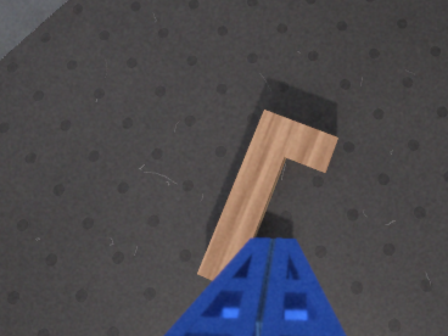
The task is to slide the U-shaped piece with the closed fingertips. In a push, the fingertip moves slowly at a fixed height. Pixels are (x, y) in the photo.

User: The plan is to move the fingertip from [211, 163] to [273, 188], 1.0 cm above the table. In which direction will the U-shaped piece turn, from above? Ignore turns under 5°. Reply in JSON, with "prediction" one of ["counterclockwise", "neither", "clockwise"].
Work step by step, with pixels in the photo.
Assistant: In the photo, it goes mostly right.
The center of mass is at [264, 199].
The push's line passes above the center of mass.
Pushing right, above the center of mass, turns it clockwise.
Answer: {"prediction": "clockwise"}
